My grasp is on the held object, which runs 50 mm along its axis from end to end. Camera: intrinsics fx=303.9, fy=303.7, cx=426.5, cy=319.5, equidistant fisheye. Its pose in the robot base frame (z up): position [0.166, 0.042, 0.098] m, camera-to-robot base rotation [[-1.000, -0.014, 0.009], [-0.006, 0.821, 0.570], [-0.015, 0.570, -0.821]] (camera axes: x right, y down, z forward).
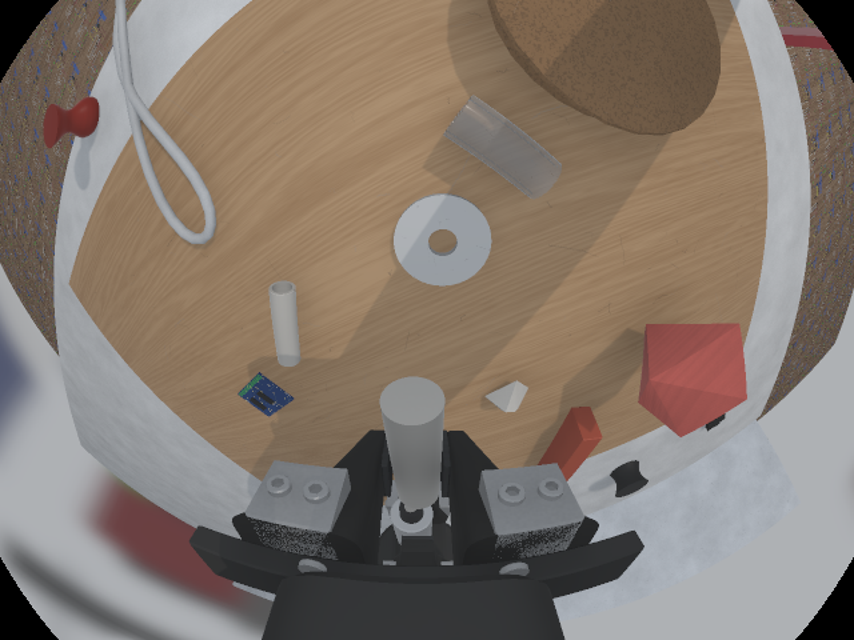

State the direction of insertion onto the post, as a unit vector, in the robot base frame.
[0.00, 1.00, 0.01]
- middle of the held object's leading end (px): (418, 490)
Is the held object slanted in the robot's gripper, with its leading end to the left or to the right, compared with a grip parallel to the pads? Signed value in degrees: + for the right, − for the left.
1
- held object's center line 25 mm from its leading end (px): (415, 456)
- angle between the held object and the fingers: 72 deg
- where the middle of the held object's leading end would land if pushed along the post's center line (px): (418, 502)
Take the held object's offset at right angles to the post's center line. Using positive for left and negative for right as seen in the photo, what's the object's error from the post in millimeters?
-3.3 mm
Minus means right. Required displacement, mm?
3.3 mm
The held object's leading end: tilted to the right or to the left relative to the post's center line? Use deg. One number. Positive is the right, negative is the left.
1
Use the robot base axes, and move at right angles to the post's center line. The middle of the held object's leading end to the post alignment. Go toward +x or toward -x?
+x
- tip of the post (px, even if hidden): (410, 502)
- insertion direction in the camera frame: [-0.01, 0.82, 0.57]
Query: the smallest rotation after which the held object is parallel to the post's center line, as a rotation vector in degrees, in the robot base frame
[0, 0, -1]
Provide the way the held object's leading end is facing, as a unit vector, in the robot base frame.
[-0.01, 1.00, 0.01]
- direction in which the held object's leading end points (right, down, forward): [0.01, 0.83, 0.56]
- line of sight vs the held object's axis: 24 deg
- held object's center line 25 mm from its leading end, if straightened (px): (417, 456)
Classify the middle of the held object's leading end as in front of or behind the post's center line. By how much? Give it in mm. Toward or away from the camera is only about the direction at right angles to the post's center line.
0.3 mm in front
